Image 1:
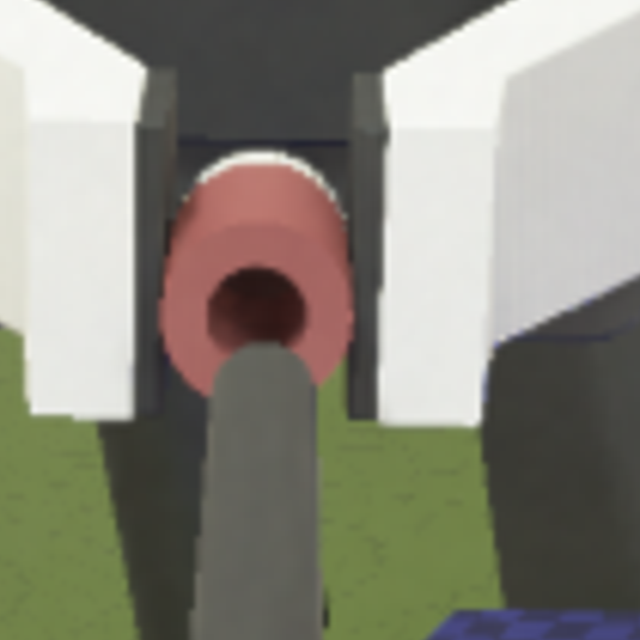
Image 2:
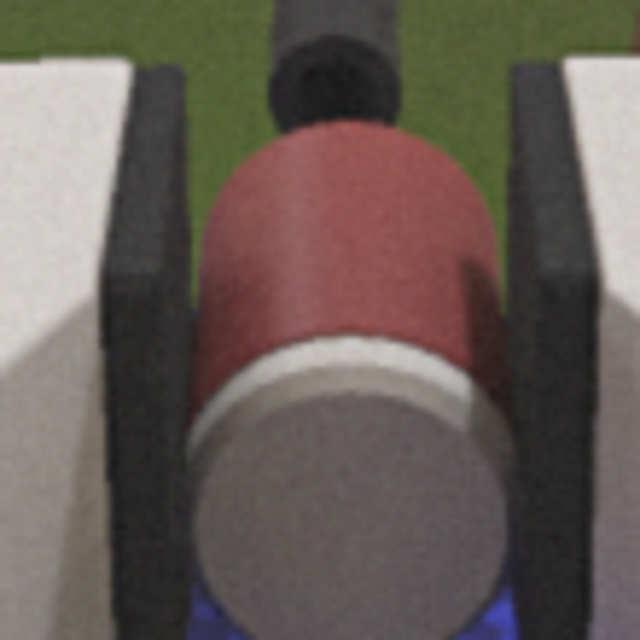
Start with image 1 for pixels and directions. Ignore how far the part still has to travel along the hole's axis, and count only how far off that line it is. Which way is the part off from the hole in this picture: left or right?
right
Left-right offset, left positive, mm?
-0.6 mm
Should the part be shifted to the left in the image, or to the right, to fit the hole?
It should be shifted to the left.
